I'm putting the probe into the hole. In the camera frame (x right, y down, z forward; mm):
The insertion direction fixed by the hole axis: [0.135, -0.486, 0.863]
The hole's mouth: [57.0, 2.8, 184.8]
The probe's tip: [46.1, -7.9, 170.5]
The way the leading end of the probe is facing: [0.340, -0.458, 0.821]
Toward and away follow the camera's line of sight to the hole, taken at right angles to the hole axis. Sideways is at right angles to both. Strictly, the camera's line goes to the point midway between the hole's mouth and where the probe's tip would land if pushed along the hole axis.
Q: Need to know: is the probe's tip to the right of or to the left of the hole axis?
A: left
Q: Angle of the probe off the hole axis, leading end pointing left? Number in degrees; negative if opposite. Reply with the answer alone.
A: -11.4
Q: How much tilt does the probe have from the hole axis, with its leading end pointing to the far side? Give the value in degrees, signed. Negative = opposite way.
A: 4.3
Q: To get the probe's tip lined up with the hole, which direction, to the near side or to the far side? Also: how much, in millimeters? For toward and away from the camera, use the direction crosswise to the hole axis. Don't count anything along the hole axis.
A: far side, 18.7 mm
